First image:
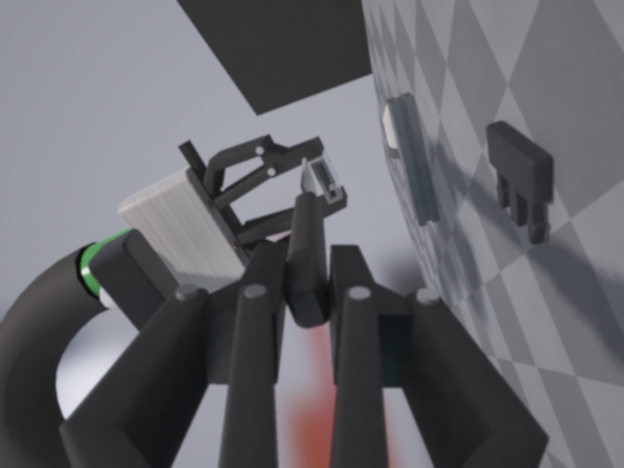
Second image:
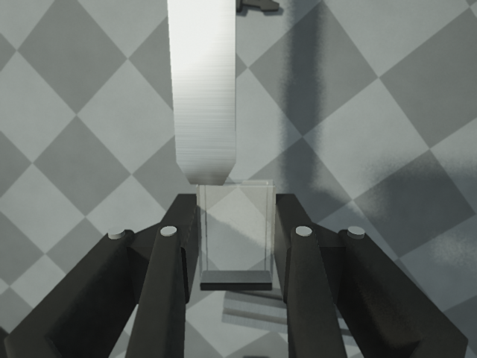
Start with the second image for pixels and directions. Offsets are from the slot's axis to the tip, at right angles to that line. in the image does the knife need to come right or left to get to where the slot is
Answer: right
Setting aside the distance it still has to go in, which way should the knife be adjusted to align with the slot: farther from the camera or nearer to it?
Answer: Farther
